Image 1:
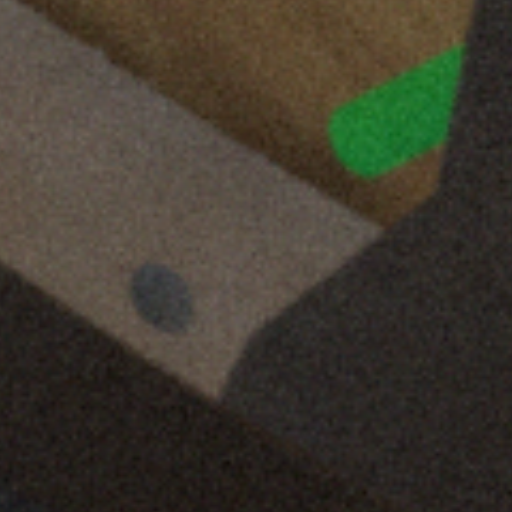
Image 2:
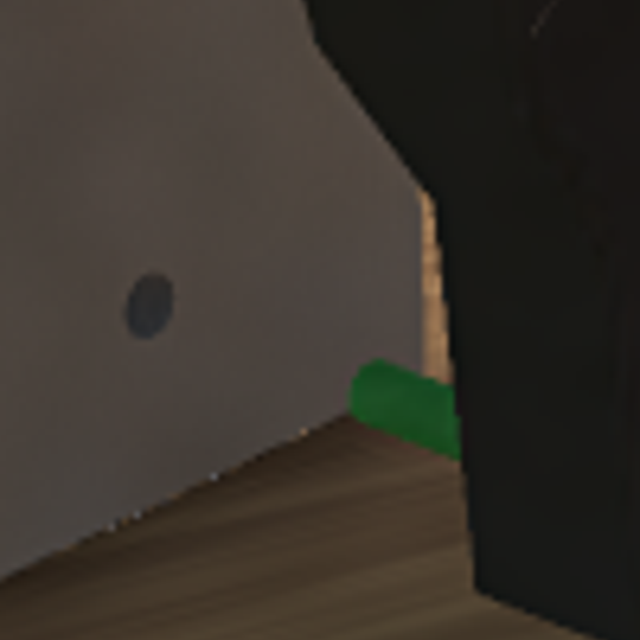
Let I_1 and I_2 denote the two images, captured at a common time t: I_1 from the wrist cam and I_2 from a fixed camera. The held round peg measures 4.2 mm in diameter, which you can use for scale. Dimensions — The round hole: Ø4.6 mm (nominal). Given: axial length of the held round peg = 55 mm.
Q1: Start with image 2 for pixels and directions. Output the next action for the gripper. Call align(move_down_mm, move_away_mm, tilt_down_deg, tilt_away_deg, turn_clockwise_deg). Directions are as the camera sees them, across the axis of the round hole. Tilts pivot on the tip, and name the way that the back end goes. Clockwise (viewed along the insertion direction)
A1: align(-1.0, -1.9, -3, 5, 0)
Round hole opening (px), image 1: (163, 298)
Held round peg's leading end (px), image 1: (350, 144)
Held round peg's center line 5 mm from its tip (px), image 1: (419, 110)
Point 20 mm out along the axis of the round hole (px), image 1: (390, 164)
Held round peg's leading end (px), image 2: (366, 389)
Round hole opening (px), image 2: (150, 305)
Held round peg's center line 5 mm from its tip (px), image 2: (421, 410)
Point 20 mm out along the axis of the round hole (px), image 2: (380, 376)
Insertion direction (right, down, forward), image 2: [-0.77, -0.28, 0.57]
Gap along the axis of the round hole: 17.8 mm
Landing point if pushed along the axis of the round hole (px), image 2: (163, 326)
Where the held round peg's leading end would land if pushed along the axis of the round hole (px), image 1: (152, 264)
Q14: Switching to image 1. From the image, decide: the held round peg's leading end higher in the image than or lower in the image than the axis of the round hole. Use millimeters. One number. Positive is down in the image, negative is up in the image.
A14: -2.0
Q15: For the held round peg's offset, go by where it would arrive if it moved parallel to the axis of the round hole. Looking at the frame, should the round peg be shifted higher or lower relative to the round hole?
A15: Lower
